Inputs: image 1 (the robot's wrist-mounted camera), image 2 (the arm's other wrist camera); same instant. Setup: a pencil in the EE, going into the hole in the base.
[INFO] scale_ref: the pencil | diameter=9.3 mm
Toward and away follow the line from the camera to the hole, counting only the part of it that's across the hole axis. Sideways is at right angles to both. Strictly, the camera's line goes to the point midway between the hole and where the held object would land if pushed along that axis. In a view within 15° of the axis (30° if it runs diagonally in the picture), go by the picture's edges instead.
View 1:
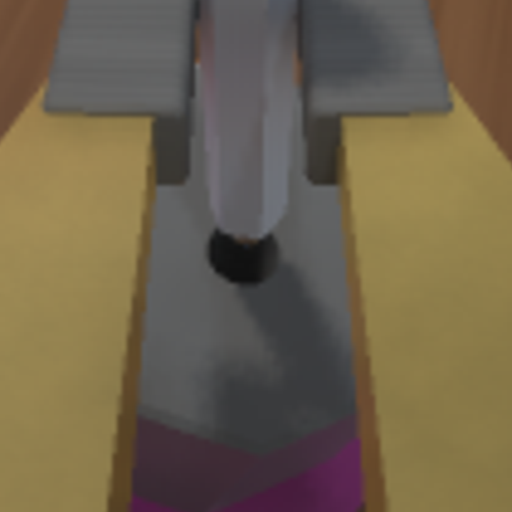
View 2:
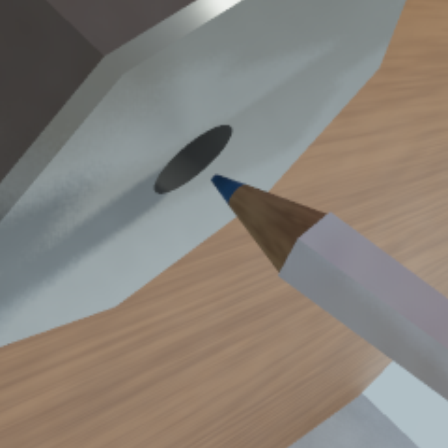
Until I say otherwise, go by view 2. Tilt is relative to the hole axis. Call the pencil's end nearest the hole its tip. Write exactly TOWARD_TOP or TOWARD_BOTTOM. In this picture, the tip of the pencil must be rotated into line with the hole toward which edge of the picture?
TOWARD_TOP
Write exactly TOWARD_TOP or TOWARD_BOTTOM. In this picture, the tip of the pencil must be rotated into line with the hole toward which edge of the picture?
TOWARD_TOP
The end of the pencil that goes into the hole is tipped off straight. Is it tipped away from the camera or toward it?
away
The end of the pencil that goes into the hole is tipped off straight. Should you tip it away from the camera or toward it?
toward
